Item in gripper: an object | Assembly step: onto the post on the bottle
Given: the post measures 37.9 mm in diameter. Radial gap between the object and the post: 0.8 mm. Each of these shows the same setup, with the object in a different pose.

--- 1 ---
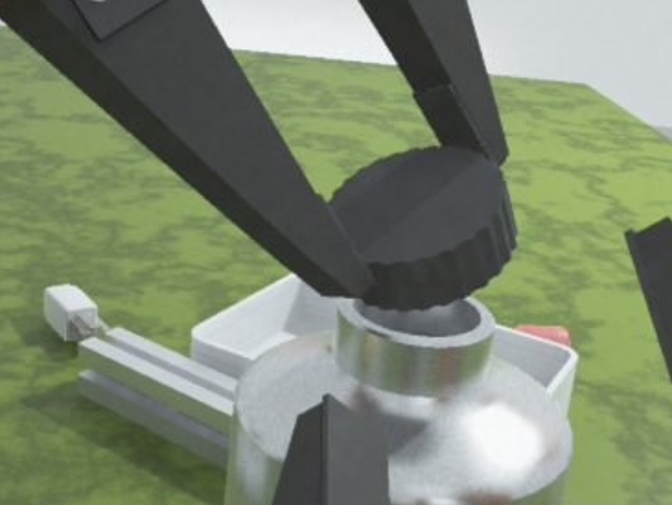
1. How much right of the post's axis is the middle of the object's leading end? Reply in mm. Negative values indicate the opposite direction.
0.2
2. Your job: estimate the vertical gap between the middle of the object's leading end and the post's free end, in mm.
15.7

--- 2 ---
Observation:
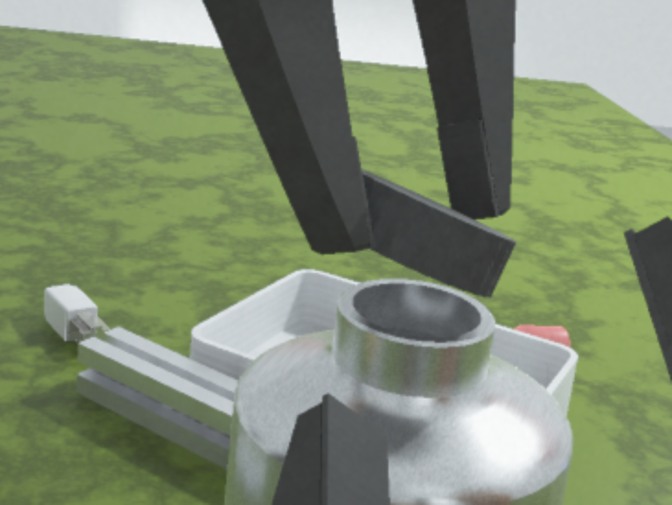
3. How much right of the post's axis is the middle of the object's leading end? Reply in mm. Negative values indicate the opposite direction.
-4.0
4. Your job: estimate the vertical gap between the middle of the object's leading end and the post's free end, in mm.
13.3
